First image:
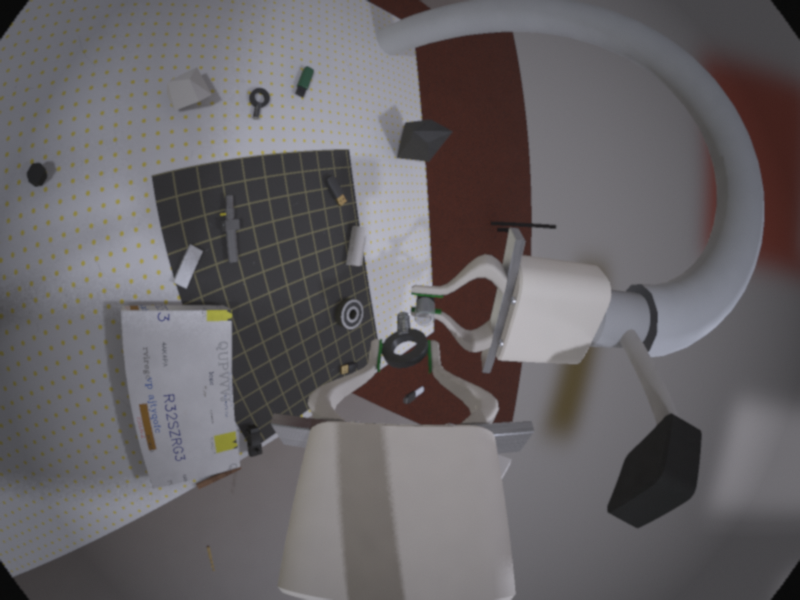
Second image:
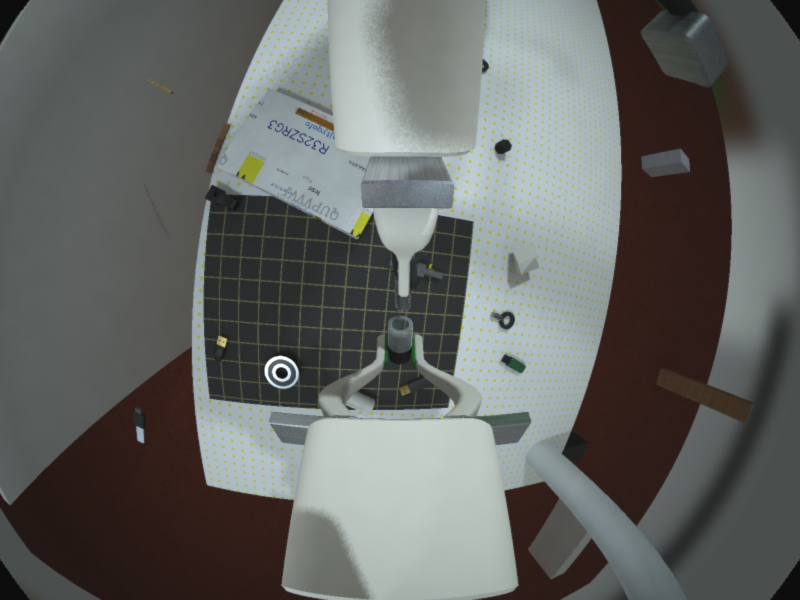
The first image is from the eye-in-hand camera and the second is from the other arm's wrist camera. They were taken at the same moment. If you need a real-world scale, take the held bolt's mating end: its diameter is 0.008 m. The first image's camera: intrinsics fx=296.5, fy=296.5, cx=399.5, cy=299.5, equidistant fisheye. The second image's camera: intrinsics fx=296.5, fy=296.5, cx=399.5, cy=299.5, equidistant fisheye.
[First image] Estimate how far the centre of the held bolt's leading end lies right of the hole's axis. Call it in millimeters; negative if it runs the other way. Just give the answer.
-12.8
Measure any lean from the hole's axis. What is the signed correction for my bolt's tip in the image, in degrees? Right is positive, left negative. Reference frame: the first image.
7°
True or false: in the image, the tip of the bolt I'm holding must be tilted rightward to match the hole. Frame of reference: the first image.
True
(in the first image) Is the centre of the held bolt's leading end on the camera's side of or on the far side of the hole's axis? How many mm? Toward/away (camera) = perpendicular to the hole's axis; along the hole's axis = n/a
0.7 mm to the camera's side
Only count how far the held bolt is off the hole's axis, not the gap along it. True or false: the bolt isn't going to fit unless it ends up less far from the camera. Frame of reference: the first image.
False
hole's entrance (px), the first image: (424, 318)
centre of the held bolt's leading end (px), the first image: (403, 316)
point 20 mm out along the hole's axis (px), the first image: (423, 341)
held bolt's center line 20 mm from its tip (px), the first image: (404, 338)
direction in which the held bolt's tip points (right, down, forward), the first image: [-0.02, -0.58, 0.82]
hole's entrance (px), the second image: (400, 324)
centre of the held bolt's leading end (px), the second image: (402, 306)
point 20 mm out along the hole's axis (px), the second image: (400, 290)
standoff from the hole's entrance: 0.6 mm
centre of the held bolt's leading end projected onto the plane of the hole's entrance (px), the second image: (402, 306)
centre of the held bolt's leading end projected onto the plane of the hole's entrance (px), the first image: (403, 315)
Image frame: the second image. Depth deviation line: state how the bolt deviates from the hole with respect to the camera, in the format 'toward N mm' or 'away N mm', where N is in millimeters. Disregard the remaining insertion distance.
away 12.8 mm
